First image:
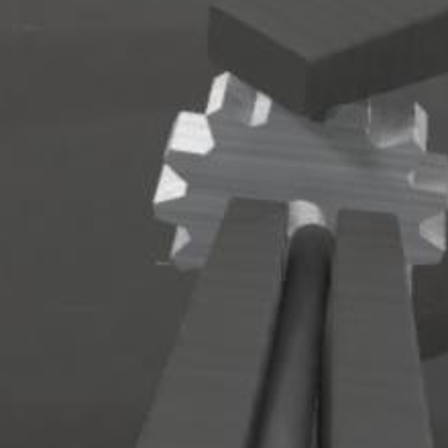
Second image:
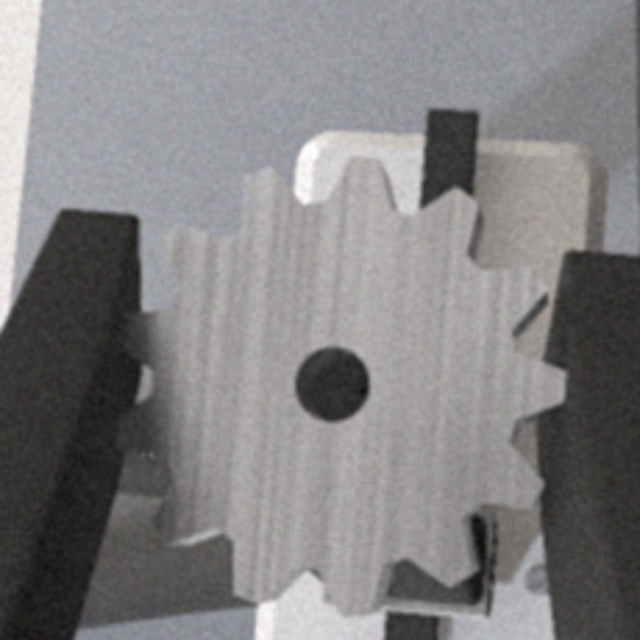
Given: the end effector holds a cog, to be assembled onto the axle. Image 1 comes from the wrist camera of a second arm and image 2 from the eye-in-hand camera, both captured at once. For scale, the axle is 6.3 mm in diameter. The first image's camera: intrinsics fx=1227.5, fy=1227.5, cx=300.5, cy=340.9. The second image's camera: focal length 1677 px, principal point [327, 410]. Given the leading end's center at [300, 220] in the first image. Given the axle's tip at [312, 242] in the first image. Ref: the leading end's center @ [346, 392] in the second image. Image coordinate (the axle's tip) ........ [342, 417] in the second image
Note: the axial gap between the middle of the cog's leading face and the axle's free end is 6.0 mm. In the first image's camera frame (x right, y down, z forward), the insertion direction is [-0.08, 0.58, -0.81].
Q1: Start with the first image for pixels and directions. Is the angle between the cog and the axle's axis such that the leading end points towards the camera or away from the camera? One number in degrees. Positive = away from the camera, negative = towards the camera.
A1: +8.6
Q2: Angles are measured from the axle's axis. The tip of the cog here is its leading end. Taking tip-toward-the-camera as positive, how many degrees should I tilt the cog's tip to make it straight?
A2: 8.6 degrees
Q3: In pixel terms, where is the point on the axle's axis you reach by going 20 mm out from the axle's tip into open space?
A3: [322, 175]
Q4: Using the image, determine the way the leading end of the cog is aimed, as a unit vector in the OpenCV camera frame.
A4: [-0.09, 0.70, -0.71]
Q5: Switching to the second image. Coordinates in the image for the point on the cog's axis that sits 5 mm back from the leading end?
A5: [339, 388]
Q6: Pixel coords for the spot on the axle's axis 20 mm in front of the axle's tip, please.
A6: [344, 406]
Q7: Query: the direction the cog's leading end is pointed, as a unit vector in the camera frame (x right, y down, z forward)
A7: [0.15, 0.07, 0.99]
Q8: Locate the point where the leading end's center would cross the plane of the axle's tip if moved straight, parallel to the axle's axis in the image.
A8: [345, 396]
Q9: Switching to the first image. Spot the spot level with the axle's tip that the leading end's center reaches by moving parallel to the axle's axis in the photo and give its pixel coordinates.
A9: [297, 241]
